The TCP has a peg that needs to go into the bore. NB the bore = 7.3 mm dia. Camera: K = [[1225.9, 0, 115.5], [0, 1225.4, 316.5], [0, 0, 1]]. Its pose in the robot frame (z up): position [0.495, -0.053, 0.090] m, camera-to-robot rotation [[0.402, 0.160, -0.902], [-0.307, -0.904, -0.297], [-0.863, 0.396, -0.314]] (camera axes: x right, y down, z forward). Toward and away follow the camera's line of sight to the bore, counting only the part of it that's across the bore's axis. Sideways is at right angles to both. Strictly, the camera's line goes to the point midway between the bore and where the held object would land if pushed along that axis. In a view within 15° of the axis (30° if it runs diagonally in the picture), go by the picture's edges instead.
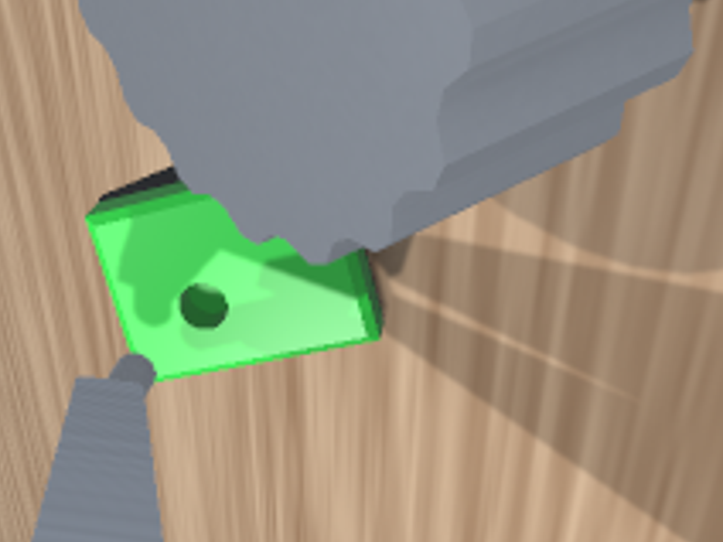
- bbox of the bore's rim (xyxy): [178, 282, 227, 329]
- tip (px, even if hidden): (136, 370)
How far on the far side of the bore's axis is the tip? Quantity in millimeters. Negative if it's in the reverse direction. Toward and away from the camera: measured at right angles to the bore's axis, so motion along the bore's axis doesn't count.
9.2
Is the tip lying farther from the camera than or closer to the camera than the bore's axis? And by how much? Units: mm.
farther, 9.2 mm
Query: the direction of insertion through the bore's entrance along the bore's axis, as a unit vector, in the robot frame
[-0.75, 0.00, -0.66]
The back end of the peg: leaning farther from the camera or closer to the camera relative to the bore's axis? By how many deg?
Unclear from this view: probably between 17° closer and 18° farther. A closer look or another angle would help.
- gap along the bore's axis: 9.6 mm
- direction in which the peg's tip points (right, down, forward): [0.26, -0.38, 0.89]
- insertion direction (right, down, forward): [0.26, -0.38, 0.89]
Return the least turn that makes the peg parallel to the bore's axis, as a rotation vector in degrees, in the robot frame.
[0, 0, 0]
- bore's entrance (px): (203, 306)
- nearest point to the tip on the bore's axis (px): (188, 332)
